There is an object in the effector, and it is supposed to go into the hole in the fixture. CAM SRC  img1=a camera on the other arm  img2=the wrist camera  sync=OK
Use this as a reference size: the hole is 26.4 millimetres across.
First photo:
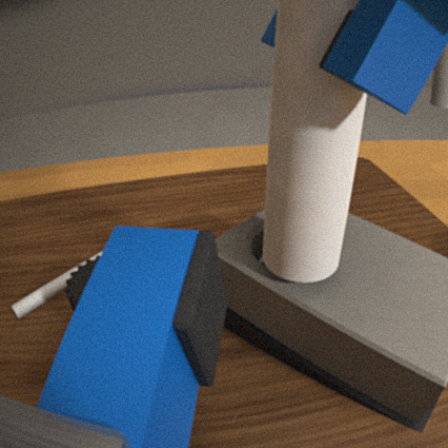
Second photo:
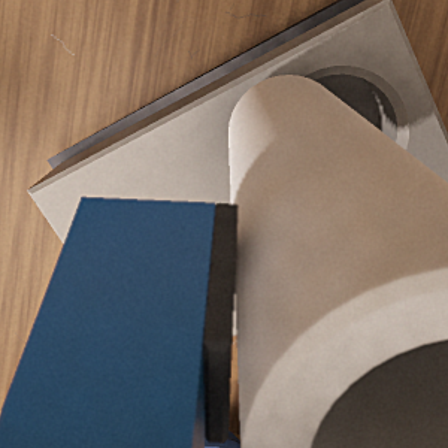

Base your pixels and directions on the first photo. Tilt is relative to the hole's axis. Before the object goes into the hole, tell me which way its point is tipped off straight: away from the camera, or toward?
Toward
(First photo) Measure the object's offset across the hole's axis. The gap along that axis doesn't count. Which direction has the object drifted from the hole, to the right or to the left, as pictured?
It has drifted to the right.
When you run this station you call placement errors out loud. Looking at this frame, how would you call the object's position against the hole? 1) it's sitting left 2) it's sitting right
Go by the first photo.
2
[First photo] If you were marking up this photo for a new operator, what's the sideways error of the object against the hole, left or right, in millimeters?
Right, 4.8 mm
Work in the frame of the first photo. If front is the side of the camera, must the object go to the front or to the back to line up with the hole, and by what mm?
To the back, 10.6 mm.
